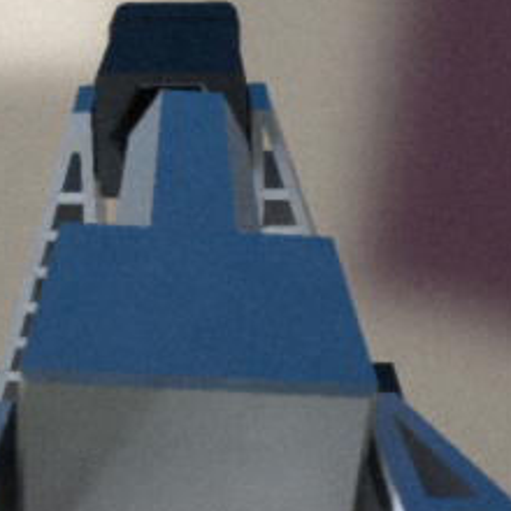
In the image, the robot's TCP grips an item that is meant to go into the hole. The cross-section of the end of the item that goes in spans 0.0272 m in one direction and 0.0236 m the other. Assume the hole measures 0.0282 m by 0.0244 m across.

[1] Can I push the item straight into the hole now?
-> No. Tilt the item's back end 2.4° closer to the camera, pivoting on its tip. Roll it 4.8° counterclockwise, as seen from its back end. Shift the item 4.1 mm left and 2.1 mm farther from the camera. Then slide it straight in.
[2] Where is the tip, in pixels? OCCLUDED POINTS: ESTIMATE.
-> [188, 138]
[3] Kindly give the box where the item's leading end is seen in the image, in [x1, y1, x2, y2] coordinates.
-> [136, 91, 241, 183]
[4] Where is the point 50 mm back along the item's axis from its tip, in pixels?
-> [188, 251]
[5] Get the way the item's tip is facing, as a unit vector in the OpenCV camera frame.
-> [-0.03, -0.30, 0.95]
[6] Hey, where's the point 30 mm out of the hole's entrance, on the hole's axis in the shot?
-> [168, 188]
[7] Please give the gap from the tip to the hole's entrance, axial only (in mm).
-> 6.4 mm
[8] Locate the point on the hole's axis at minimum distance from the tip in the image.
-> [170, 146]
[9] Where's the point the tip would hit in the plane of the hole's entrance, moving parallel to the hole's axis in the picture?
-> [188, 128]
